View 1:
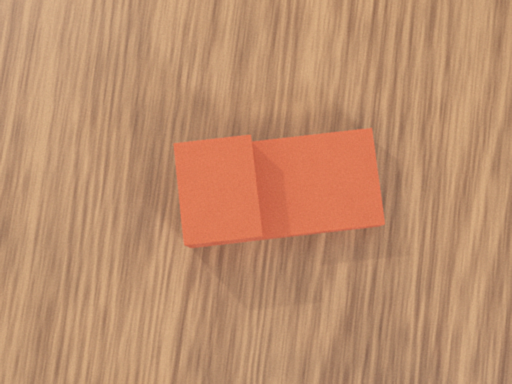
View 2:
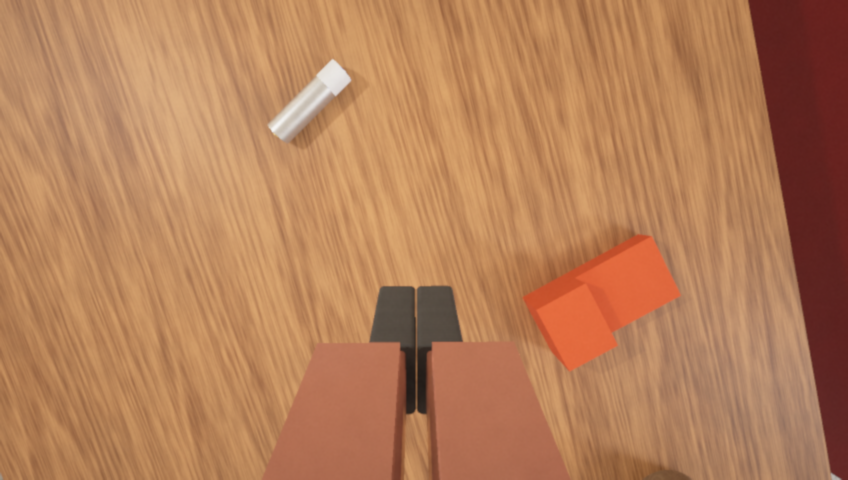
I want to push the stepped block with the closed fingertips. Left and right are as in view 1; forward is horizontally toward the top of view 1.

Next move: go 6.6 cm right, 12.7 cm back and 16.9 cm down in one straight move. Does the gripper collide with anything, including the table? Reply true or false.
true
